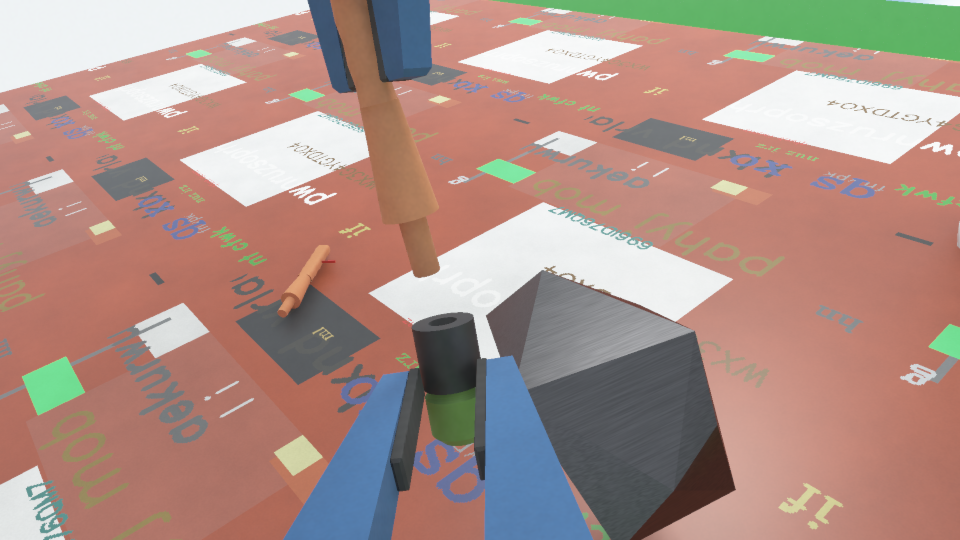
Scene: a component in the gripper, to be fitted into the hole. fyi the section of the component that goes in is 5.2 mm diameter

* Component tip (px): (427,272)
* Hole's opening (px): (442,321)
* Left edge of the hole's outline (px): (428,324)
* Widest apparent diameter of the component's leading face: 28 px
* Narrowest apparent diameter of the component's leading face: 8 px
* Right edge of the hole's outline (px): (456,318)
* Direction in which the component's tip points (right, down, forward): [0.24, 0.92, 0.31]
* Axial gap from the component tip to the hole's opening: 10.1 mm
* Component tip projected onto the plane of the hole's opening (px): (436,323)
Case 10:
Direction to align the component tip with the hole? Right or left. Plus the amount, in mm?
1.2 mm right
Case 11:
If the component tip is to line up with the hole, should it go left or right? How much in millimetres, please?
1.2 mm right
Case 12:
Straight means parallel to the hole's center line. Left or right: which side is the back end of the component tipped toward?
Left
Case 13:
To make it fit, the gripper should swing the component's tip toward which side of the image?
Left
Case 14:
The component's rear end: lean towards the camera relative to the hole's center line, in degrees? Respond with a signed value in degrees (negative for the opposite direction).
7
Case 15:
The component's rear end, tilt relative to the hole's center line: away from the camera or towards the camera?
Towards
